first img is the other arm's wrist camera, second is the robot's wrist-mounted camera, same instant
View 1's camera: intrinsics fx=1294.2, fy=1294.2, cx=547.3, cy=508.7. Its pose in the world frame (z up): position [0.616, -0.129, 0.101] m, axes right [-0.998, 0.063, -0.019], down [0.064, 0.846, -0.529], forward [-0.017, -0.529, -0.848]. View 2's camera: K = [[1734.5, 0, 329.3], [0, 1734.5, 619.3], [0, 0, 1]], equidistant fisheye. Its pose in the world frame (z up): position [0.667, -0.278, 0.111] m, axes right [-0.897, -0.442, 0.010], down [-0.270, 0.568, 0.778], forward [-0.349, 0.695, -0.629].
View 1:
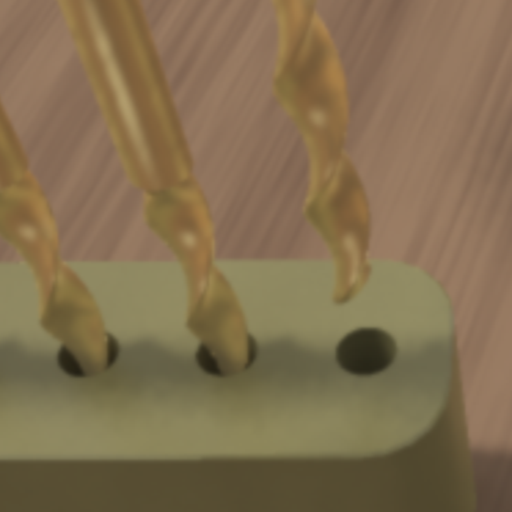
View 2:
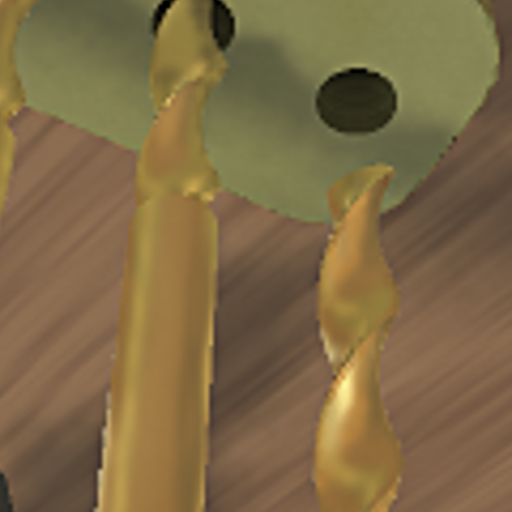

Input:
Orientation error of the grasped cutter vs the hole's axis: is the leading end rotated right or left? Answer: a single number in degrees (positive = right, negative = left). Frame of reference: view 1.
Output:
0
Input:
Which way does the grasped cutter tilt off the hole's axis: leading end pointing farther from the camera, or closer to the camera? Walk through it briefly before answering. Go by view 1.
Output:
If it were straight, the grasped cutter would be seen about 43° from end-on
It's seen about 38° from end-on
Its rear end leans 43 - 38 = 5° closer to the camera, so its leading end points farther from the camera
Answer: Farther
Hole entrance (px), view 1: [366, 351]
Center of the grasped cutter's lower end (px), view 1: [351, 282]
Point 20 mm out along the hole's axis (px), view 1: [334, 205]
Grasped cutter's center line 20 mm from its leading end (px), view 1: [318, 128]
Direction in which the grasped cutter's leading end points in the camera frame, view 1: [0.00, 0.45, 0.89]
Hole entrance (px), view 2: [356, 102]
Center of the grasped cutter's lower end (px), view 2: [360, 184]
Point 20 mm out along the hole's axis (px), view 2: [363, 266]
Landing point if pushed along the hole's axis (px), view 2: [356, 104]
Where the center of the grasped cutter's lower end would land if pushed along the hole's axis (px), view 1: [367, 352]
